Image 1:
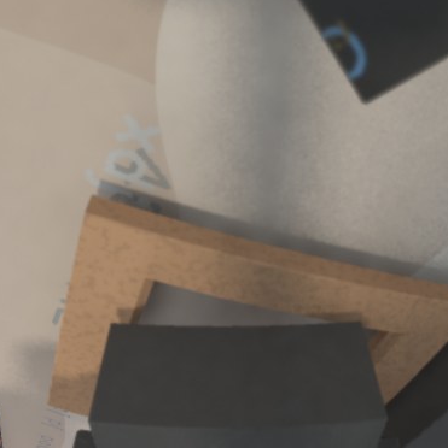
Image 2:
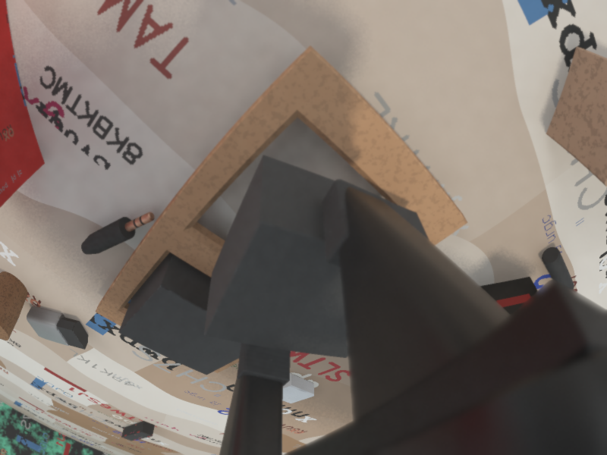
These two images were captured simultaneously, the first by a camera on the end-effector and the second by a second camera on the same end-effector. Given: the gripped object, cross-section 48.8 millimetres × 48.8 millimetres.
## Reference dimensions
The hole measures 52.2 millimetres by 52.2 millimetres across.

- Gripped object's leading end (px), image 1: (235, 397)
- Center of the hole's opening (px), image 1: (236, 381)
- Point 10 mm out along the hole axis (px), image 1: (235, 417)
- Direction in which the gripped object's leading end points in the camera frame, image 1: [0.00, -0.35, 0.94]
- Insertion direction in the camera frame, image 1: [0.04, -0.43, 0.90]
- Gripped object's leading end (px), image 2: (308, 244)
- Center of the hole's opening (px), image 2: (300, 229)
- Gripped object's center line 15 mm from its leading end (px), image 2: (312, 282)
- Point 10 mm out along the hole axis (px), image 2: (300, 250)
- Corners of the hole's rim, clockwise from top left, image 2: (297, 119), (411, 227), (302, 301), (190, 230)
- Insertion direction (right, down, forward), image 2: [0.00, -0.63, 0.78]
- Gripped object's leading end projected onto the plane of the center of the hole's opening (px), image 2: (308, 231)
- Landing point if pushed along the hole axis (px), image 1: (235, 375)
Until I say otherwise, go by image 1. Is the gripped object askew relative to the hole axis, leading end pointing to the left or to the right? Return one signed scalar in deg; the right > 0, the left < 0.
-2
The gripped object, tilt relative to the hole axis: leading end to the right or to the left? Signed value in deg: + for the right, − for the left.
-2
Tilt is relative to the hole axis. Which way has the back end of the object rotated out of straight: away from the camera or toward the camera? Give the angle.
Toward the camera, 5°
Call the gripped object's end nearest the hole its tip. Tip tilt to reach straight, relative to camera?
5° toward the camera.
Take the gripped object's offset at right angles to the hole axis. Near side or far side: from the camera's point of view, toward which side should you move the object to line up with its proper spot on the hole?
Far side
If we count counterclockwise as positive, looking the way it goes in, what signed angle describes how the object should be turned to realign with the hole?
-19°
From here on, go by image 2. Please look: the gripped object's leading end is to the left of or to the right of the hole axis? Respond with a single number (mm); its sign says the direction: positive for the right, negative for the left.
2.5
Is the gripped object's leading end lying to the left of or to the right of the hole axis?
Right
